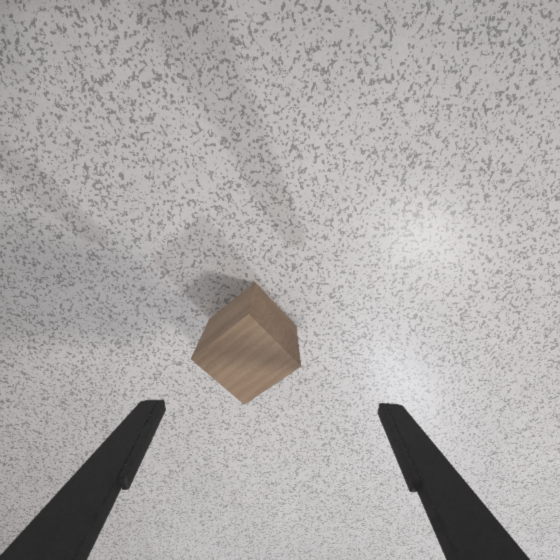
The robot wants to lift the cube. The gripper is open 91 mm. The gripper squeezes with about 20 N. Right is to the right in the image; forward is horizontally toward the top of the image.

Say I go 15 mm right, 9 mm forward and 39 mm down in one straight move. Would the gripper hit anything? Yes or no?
Yes
